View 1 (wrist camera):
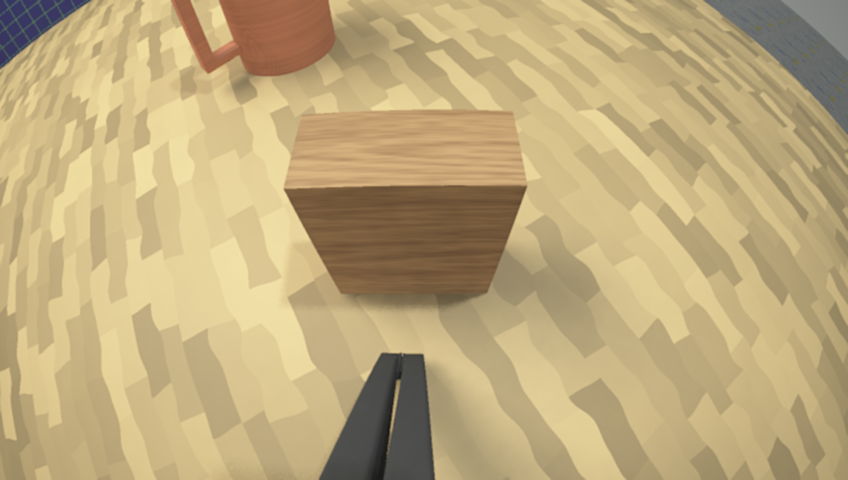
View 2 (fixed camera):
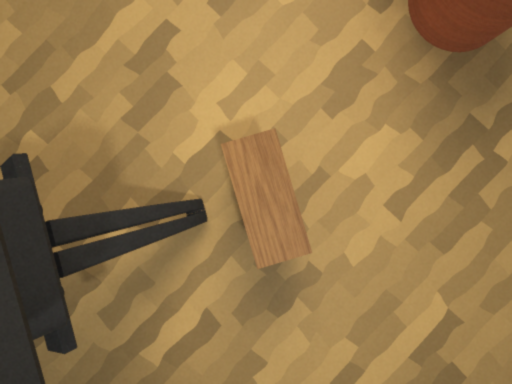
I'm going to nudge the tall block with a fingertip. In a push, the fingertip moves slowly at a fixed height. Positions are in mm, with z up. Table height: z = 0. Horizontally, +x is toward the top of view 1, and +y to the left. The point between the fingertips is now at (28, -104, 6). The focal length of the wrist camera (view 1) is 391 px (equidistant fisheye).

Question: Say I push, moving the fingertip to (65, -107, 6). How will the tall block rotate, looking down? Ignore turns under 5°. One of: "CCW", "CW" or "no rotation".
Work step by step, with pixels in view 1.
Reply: The push goes from (402, 357) to (412, 268).
In view 1, it goes mostly up.
The center of mass is at (410, 218). Projected to the push's height, it's at (413, 259).
The push's line passes through the center of mass.
Pushing up, through the center of mass, slides it with almost no turn.
Answer: no rotation

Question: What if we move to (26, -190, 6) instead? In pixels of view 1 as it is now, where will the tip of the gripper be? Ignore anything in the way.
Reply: (615, 352)

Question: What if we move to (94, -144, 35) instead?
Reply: (506, 168)
